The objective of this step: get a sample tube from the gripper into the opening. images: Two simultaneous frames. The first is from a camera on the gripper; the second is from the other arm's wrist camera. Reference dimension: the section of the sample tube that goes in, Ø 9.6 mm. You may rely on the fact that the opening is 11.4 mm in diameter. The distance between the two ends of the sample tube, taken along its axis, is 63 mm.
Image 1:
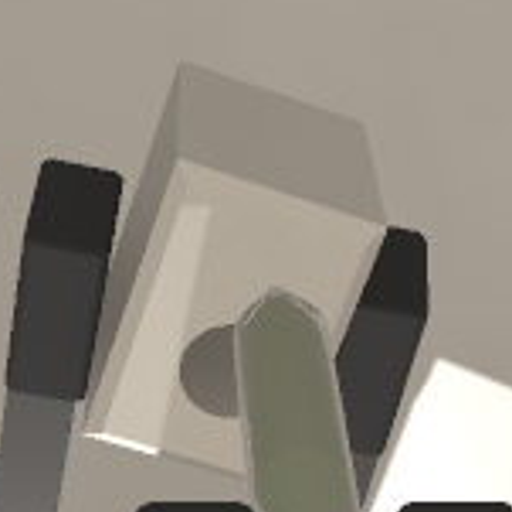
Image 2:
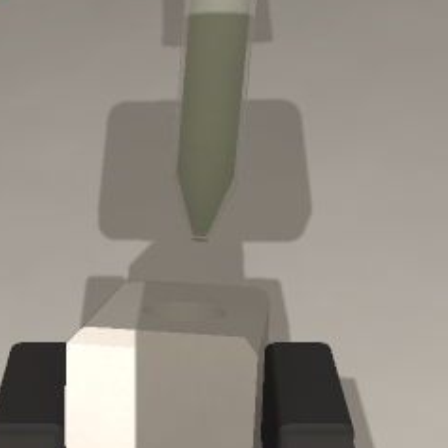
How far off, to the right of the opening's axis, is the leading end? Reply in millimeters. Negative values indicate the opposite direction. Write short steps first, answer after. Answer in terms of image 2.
Leading end at (199, 240), opening at (184, 311)
Gap along the axis ≈ 7.6 mm
Pushed straight in, it lands at (197, 291)
Its miss has a component of 11.9 px right
Scale that way ≈ 7.13 px/mm
Offset = 11.9 / 7.13 = 1.7 mm
Final answer: 1.7

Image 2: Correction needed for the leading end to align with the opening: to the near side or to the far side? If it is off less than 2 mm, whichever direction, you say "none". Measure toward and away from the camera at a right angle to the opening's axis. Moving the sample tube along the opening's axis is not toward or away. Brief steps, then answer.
Image 2: leading end at (199, 240), opening at (184, 311)
Image 1: leading end at (275, 296), opening at (231, 372)
Let g be the gap along the axis, d the offset away from image 2's camera, and s the offset to the right in image 2
s ≈ 1.7 mm
In image 2 it looks 10.4 mm out along the axis: 0.97 g + 0.23 d = 10.4
In image 1 it looks -7.6 mm out along the axis: 0.45 g - 0.87 d + 0.22 s = -7.6
Solving: g = 7.6 mm, d = 13.1 mm
Final answer: Near side

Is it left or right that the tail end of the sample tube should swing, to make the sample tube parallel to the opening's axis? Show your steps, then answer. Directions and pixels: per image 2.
Leading end at (199, 240)
30 mm back along its center line: (218, 24)
If it were straight, that would be at (208, 24)
The difference has a component of 10.0 px right
At about 7.33 px/mm, that's 10.0 / 7.33 = 1.4 mm
Its tail end leans asin(1.4 / 30) = 3° that way, so its leading end points left
Final answer: Left

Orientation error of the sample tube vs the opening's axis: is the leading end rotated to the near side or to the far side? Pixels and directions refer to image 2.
Far side
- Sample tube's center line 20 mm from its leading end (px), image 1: (289, 398)
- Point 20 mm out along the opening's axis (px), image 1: (234, 461)
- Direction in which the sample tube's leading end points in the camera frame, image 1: [-0.10, -0.56, 0.82]
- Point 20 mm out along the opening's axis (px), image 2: (190, 160)
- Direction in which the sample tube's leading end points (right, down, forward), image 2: [-0.08, 0.95, 0.31]
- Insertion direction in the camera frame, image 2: [-0.03, 0.97, 0.25]
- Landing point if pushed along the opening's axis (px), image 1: (272, 266)

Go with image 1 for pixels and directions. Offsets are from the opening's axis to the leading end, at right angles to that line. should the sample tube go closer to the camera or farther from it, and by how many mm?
farther from the camera, 12.2 mm
